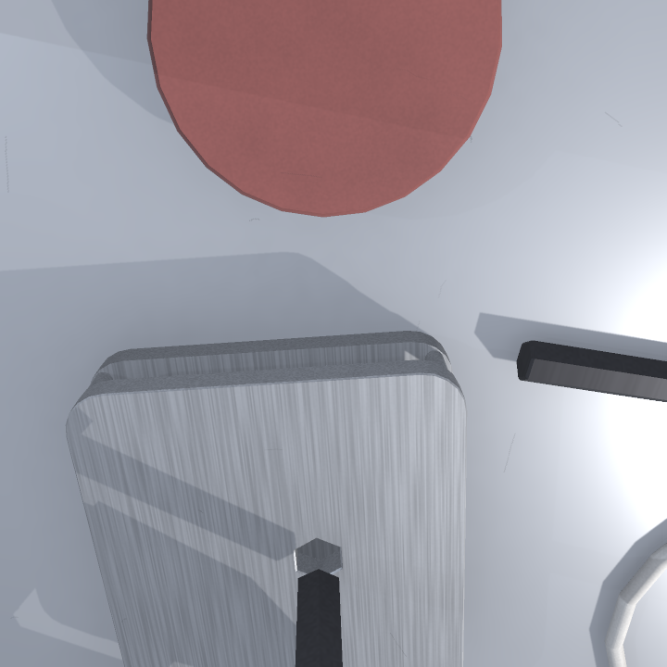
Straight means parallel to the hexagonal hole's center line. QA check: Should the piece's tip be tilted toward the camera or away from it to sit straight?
The tip should be tilted 2° away from the camera.
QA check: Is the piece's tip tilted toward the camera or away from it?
The tip is tilted 2° toward the camera.
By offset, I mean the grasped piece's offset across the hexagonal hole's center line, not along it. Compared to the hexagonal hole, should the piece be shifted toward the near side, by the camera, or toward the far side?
Toward the near side, 1 mm.
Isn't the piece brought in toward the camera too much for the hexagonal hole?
No
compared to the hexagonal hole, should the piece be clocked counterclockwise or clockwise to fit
counterclockwise
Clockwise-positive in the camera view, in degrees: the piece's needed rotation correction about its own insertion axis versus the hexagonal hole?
-4°
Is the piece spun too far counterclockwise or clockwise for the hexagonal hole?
Clockwise
